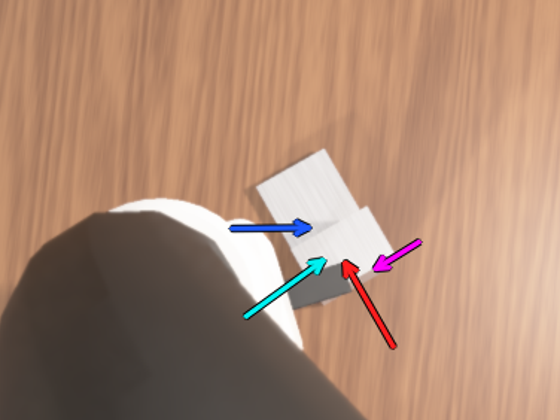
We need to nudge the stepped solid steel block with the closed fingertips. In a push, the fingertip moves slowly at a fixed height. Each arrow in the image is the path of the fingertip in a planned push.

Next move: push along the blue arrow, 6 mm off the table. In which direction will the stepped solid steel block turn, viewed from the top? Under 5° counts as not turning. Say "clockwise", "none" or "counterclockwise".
clockwise
